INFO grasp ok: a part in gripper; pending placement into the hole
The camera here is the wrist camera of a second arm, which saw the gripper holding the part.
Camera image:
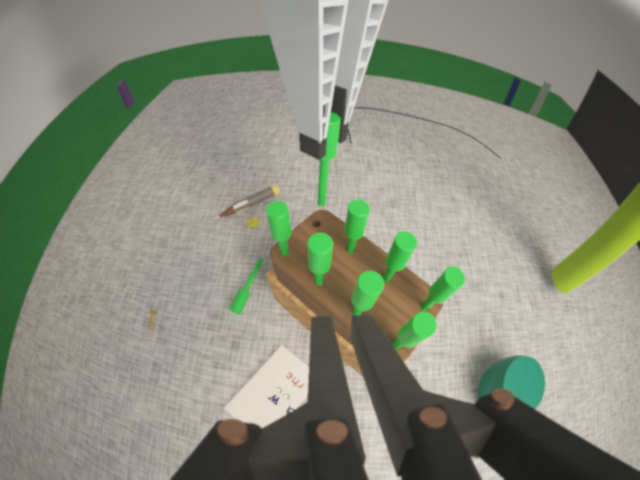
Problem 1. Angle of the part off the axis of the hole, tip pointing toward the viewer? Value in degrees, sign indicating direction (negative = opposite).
2
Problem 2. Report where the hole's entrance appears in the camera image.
(316, 223)
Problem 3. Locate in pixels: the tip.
(321, 203)
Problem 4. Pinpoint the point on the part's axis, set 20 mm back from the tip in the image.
(322, 184)
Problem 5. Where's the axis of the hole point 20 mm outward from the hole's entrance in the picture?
(316, 209)
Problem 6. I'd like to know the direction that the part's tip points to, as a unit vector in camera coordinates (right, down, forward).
[-0.05, 0.57, 0.82]
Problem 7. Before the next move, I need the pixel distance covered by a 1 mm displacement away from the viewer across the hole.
0.9
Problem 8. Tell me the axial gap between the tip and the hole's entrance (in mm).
28.5
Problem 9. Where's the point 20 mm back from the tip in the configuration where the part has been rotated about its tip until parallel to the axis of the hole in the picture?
(322, 185)
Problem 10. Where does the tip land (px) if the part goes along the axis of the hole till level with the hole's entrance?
(320, 224)
